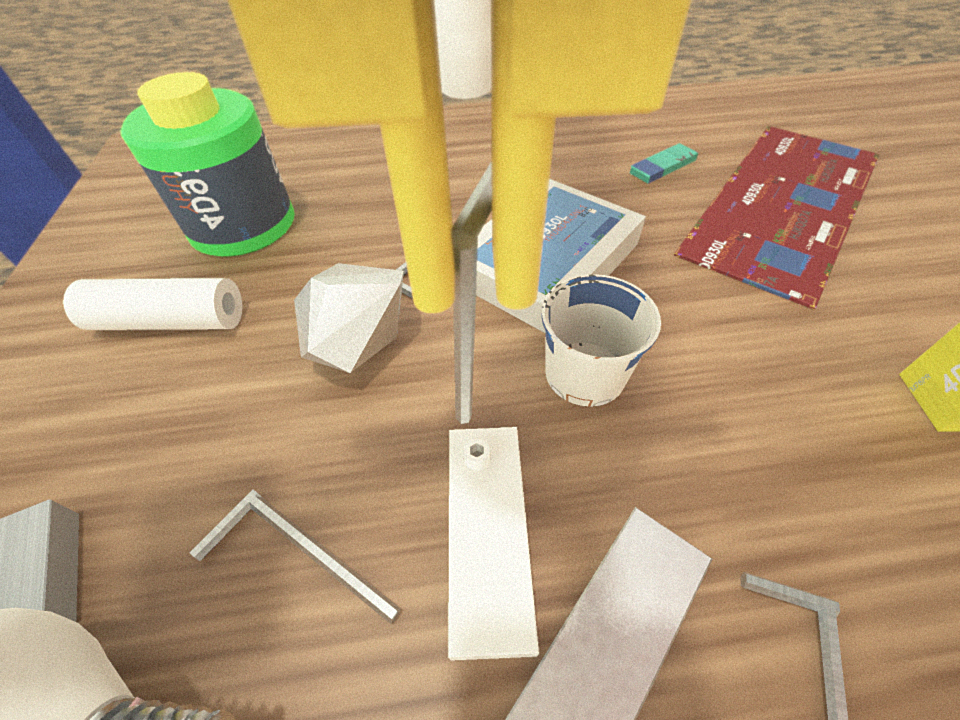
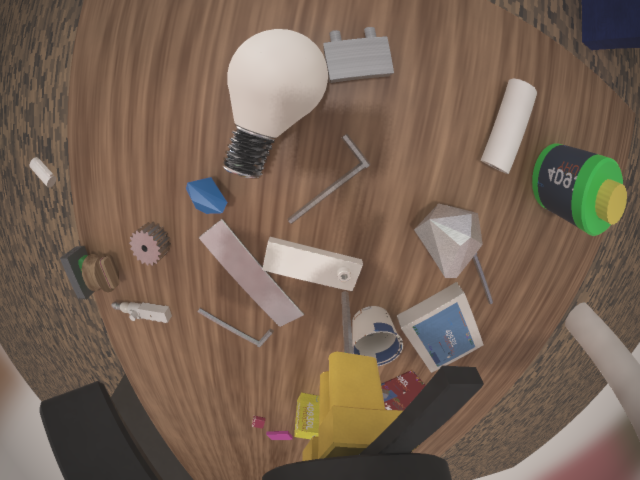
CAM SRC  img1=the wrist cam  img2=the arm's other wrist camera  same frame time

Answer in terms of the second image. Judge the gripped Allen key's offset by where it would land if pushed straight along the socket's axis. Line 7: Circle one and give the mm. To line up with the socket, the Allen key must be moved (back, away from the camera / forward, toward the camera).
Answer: Back, away from the camera, 3.9 mm

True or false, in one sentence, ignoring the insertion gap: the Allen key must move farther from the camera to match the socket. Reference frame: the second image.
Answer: True, it must move farther from the camera.

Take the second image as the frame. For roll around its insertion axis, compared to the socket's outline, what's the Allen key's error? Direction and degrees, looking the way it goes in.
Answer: Clockwise 20°

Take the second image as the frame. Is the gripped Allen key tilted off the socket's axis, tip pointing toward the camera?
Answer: yes

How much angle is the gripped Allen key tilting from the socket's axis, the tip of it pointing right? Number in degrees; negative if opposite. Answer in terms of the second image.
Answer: 1

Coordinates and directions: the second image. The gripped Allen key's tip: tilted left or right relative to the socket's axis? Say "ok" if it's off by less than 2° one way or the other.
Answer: ok

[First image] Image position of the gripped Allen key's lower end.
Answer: (463, 417)

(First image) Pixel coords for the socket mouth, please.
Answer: (476, 450)

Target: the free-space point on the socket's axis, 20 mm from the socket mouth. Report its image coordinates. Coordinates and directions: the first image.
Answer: (474, 420)

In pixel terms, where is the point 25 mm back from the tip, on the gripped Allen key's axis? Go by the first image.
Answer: (464, 367)

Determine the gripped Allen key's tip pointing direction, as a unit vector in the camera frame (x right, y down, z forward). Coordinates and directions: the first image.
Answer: [-0.03, 0.61, 0.79]

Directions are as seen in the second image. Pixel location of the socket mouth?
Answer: (344, 276)

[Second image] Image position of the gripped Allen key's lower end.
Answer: (344, 293)

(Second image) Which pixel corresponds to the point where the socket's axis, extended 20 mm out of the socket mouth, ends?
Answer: (346, 292)

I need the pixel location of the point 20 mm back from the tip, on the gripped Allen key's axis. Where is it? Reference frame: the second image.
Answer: (346, 314)

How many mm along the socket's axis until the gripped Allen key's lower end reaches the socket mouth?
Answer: 26.1 mm

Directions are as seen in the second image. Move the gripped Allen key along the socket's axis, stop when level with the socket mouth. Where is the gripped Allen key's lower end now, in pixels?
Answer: (342, 272)

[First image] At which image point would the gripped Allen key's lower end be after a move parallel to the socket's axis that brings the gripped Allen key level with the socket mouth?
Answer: (467, 456)
